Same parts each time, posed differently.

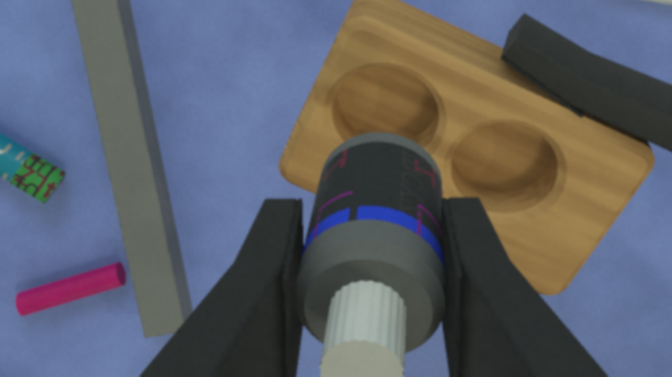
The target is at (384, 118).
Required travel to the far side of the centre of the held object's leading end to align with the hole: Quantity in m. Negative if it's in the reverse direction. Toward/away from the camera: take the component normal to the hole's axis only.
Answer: 0.0062

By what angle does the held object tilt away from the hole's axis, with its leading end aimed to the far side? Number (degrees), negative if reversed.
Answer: -1

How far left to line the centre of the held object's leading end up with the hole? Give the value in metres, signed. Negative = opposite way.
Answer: 0.0020

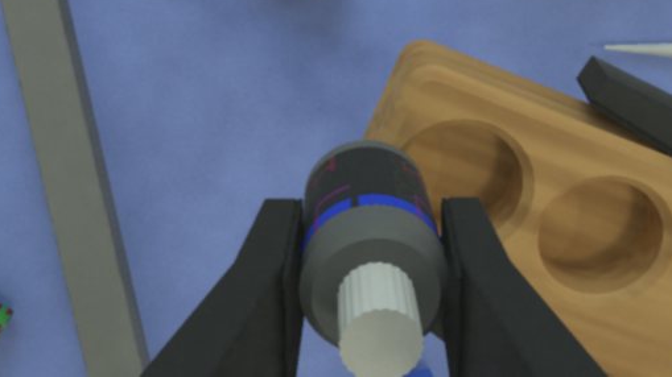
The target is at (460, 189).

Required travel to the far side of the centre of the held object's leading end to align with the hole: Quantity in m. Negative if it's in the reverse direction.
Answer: 0.0034

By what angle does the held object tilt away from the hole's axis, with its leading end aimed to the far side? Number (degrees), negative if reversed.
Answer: 0

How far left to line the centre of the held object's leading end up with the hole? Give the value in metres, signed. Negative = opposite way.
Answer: -0.0195

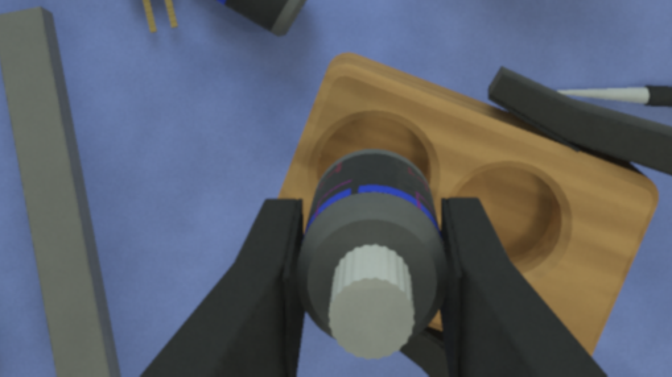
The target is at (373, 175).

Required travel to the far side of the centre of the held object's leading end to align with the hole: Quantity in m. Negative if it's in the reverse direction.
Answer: 0.0003

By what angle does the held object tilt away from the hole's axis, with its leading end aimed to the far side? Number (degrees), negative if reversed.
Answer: 0

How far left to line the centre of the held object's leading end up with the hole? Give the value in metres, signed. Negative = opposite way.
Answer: -0.0002

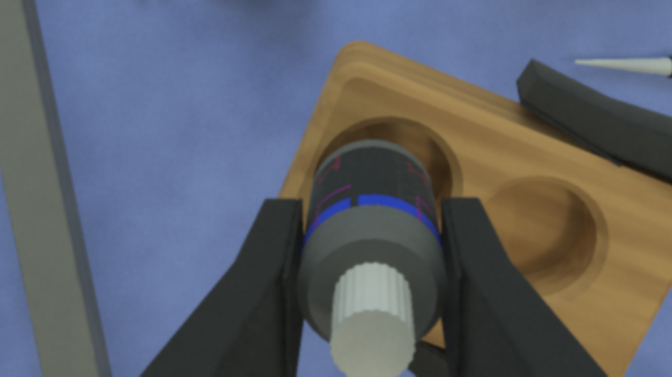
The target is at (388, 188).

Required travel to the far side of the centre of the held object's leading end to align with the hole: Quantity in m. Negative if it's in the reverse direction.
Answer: -0.0003

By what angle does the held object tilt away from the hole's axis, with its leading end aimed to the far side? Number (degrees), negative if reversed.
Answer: -3

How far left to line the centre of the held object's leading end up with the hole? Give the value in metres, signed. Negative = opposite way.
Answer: -0.0034

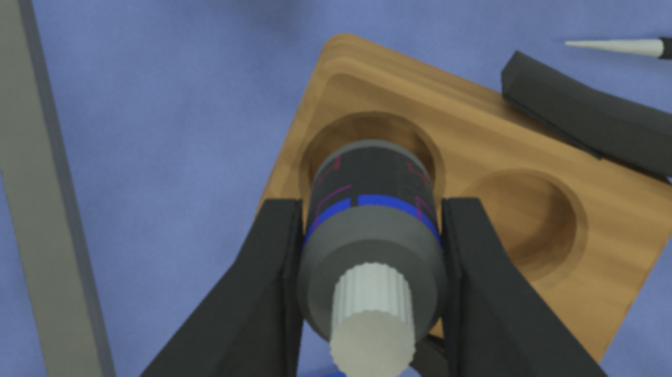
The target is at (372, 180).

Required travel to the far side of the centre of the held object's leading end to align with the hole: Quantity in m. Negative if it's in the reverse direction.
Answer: -0.0005

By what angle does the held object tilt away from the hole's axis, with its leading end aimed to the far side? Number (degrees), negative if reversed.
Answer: 0

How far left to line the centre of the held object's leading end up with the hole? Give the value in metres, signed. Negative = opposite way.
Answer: 0.0000

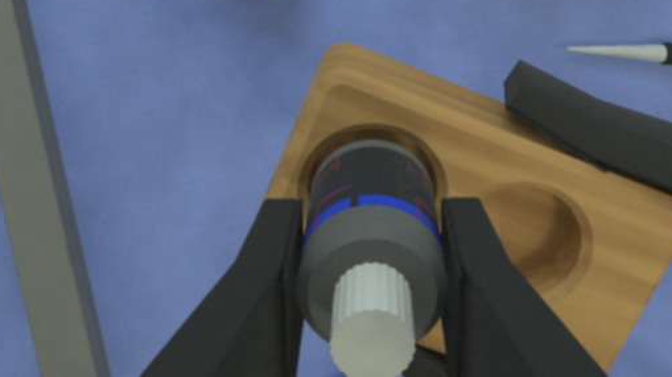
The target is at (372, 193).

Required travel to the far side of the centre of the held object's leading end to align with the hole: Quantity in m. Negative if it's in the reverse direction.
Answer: 0.0006

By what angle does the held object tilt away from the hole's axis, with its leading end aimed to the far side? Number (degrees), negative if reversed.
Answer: 0

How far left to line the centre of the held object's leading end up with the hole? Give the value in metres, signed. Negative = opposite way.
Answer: -0.0001

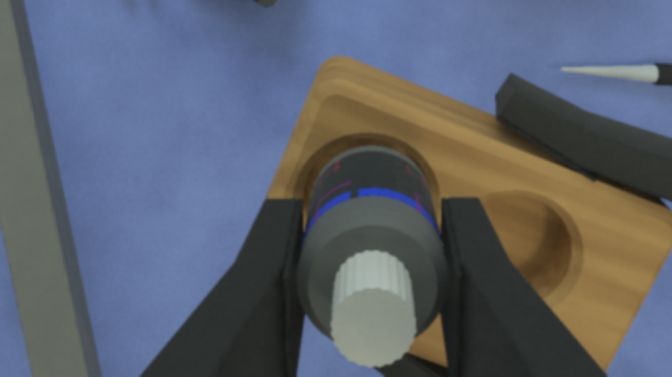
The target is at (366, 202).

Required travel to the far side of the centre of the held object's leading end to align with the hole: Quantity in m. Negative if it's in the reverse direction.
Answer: 0.0018

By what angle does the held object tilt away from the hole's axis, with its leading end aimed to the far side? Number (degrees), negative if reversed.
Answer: 3

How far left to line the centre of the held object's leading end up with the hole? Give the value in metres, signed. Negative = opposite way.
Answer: 0.0009

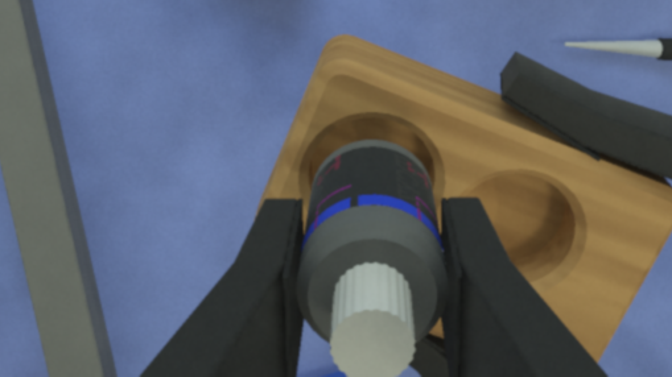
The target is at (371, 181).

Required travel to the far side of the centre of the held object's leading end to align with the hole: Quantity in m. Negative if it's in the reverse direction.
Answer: 0.0000

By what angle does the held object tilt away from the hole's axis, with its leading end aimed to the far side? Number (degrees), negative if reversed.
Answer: 0

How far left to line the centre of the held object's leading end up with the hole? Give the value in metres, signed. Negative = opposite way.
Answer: 0.0000
